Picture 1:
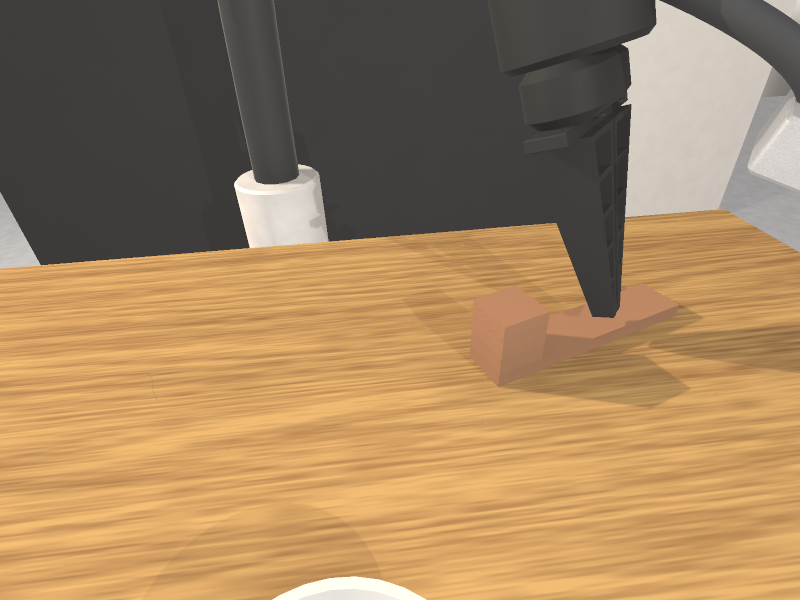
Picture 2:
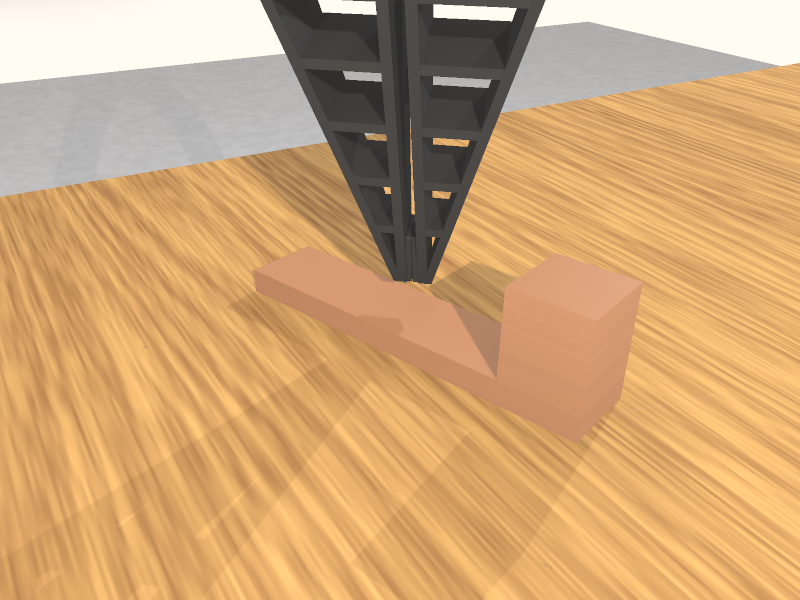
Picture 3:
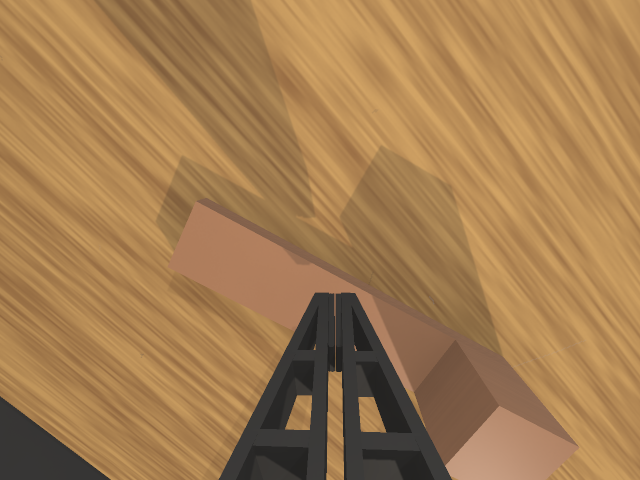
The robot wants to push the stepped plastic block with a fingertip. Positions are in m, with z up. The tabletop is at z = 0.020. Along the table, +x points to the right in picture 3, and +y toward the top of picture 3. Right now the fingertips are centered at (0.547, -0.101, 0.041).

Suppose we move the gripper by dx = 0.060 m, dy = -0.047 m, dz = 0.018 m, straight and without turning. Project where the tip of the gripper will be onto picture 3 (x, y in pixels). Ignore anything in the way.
(521, 470)

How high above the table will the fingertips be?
0.039 m

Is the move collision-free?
No
